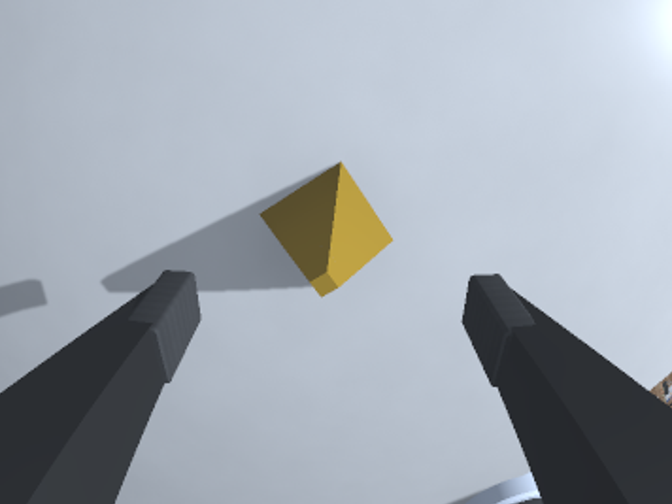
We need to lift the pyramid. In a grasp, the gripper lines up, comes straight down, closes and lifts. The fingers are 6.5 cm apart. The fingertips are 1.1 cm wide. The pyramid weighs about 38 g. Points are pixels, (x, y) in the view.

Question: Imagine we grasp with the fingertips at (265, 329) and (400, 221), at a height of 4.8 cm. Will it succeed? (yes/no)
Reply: yes
